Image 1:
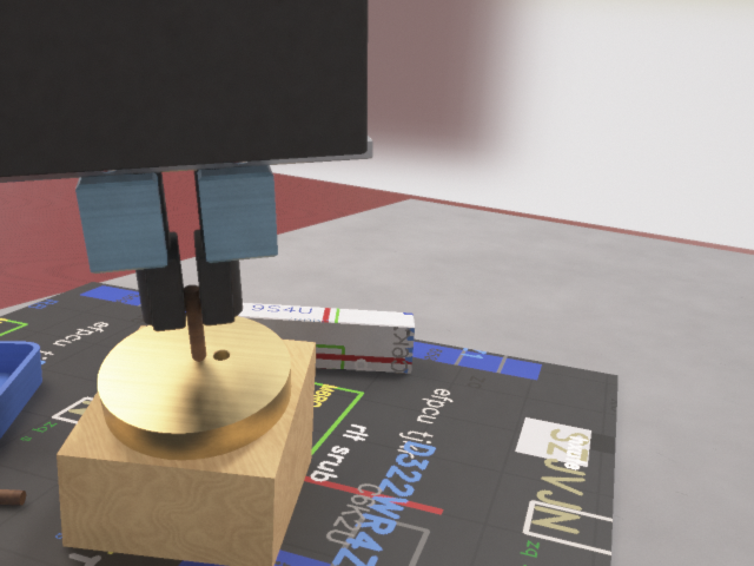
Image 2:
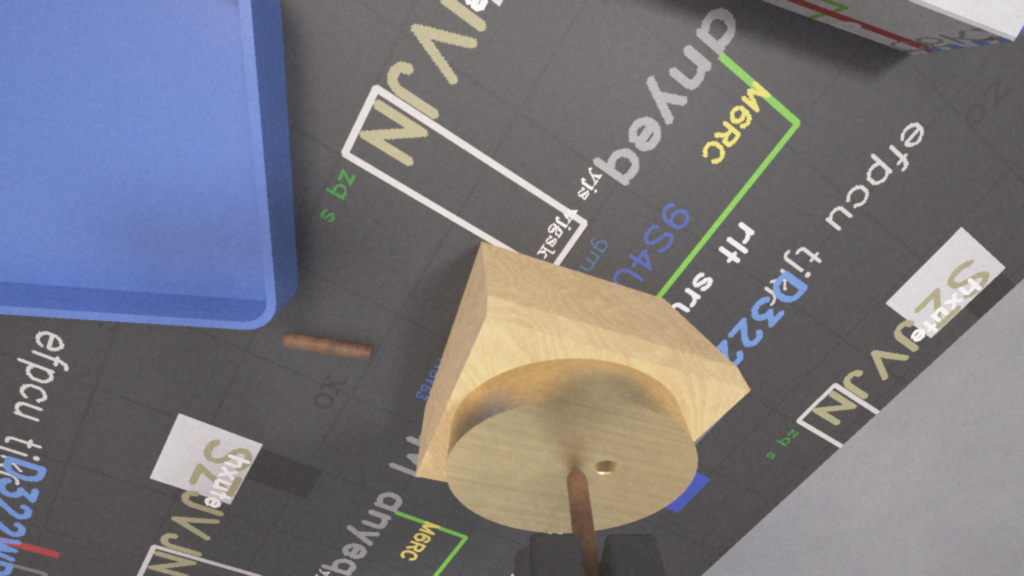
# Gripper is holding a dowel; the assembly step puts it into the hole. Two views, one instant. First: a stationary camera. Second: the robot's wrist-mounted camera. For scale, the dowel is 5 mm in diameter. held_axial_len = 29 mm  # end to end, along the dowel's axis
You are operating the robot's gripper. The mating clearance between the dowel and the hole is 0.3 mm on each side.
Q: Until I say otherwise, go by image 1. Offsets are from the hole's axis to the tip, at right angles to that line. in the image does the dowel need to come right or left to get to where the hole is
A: right
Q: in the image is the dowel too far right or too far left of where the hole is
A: too far left
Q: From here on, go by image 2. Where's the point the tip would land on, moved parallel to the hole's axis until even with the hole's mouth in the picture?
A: [575, 470]
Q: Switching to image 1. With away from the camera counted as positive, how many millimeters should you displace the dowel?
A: 1.4 mm
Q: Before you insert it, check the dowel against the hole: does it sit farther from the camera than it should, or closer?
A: Closer
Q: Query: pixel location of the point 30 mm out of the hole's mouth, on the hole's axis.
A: [214, 280]
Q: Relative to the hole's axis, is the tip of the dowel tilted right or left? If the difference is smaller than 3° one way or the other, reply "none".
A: none
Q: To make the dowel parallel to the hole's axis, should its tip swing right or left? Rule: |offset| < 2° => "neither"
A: neither
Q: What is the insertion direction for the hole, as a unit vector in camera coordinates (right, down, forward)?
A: [-0.04, 0.84, 0.53]
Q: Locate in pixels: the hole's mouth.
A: [221, 355]
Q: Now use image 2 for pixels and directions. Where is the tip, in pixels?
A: [575, 471]
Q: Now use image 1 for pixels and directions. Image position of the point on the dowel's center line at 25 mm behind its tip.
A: [192, 298]
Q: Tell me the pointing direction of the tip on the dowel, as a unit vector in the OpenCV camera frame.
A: [-0.04, 0.84, 0.53]
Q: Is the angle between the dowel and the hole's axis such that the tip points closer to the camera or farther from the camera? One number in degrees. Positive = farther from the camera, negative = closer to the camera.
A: 0
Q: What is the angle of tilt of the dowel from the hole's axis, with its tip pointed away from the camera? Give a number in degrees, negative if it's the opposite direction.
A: 0
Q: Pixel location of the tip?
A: [199, 360]
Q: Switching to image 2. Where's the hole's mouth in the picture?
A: [605, 467]
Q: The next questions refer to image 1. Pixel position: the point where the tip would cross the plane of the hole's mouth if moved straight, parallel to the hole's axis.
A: [199, 360]
